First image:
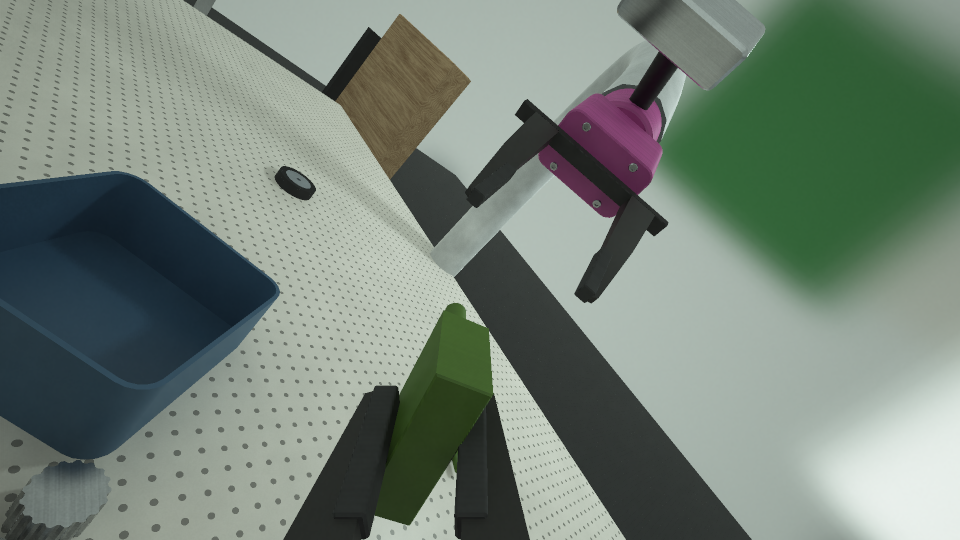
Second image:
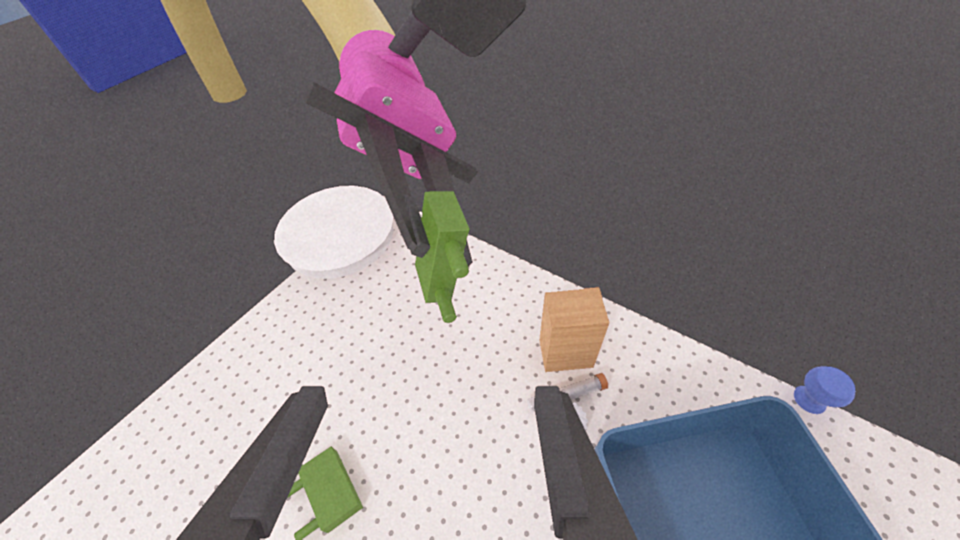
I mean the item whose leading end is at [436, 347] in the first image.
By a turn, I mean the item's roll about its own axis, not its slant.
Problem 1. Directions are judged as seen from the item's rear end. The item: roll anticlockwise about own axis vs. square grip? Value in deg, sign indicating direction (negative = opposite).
-26
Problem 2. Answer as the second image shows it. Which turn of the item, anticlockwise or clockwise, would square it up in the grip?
clockwise
